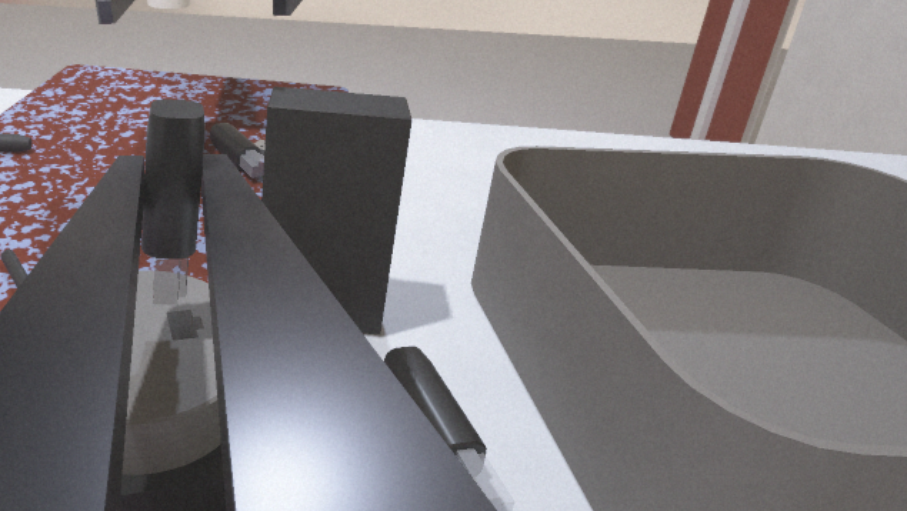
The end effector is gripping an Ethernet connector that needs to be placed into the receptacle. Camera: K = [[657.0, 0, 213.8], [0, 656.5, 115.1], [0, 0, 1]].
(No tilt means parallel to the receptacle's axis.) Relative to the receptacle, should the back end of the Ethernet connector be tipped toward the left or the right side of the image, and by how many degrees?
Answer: Toward the left side, 3 degrees
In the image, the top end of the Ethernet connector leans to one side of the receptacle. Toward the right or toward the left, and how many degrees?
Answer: Toward the right, 3°
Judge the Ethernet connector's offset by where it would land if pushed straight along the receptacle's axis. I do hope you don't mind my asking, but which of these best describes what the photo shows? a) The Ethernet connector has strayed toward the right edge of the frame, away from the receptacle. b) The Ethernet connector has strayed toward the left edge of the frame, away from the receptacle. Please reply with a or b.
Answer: b
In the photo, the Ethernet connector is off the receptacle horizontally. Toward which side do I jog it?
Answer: The right side
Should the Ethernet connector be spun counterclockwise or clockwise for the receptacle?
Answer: Counterclockwise
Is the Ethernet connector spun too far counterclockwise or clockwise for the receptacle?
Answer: Clockwise
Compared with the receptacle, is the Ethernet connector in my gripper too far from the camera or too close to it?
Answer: It's too close to the camera.
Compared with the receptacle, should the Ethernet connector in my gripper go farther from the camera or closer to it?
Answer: It should go farther from the camera.
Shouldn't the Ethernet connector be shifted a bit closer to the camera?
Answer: No
